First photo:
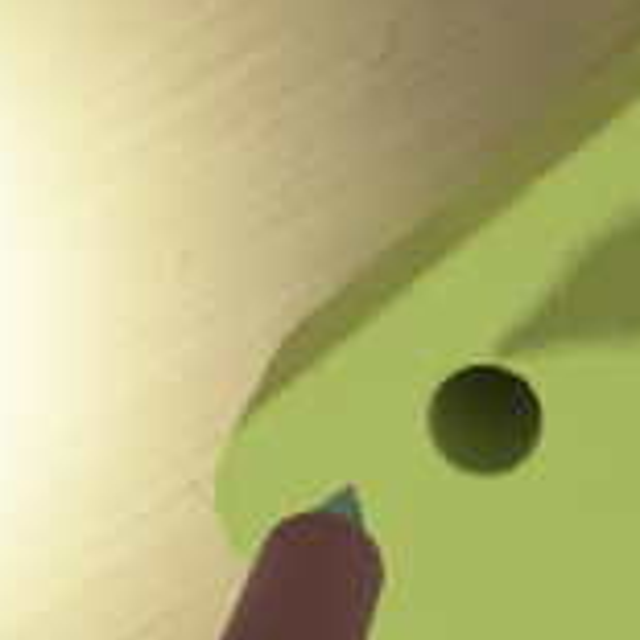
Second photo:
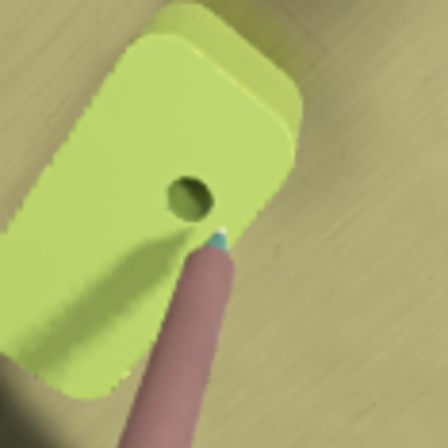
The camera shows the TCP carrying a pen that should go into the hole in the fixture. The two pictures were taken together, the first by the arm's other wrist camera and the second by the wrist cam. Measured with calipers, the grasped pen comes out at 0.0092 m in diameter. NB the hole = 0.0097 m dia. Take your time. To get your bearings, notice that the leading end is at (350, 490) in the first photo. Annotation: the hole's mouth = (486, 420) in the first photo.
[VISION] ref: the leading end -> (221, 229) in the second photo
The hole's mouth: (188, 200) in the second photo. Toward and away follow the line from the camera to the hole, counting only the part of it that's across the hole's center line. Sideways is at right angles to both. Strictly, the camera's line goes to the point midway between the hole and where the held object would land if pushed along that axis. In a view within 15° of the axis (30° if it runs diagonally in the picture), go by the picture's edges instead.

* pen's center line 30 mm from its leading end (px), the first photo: (300, 627)
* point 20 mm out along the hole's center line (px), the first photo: (468, 494)
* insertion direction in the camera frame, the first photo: [0.01, -0.46, 0.89]
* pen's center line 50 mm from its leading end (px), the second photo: (182, 355)
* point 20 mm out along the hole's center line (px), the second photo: (173, 238)
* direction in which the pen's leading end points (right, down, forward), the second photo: [0.02, -0.57, 0.82]
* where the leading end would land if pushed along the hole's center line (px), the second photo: (232, 193)
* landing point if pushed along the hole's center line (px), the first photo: (376, 417)
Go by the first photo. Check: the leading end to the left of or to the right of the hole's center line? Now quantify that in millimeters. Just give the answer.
left, 8.9 mm
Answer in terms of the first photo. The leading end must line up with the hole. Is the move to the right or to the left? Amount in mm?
right, 8.9 mm
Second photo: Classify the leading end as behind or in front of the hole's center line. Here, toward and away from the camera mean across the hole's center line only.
in front
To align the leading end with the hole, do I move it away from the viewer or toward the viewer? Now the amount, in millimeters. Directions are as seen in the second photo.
away, 5.1 mm
